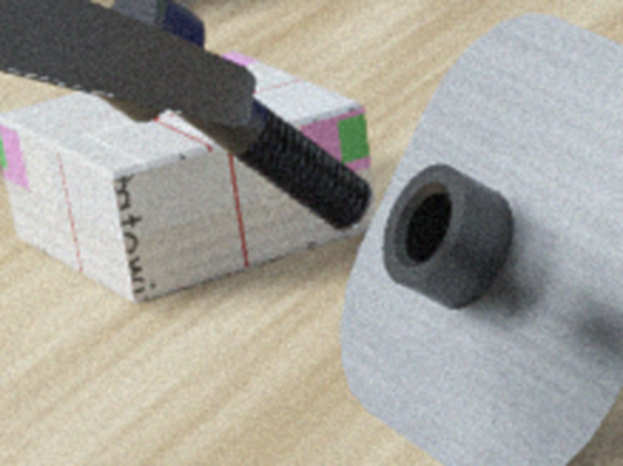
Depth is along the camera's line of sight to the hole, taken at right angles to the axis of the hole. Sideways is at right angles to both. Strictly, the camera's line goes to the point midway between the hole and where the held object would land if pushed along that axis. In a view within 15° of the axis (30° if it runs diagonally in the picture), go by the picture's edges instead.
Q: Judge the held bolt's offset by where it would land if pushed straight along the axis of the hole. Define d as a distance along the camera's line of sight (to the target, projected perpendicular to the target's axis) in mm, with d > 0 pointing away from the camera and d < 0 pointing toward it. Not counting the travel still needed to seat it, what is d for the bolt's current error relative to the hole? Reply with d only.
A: -2.1
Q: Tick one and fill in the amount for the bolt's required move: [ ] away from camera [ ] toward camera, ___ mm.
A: Away from camera, 2.1 mm
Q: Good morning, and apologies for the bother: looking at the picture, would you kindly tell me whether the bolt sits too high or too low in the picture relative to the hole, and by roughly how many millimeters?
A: Too low, by 1.3 mm
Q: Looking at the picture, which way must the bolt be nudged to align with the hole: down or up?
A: Up
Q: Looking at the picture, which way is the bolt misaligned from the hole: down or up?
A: Down
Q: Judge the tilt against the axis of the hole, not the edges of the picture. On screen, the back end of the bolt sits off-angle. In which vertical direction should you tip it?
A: Down
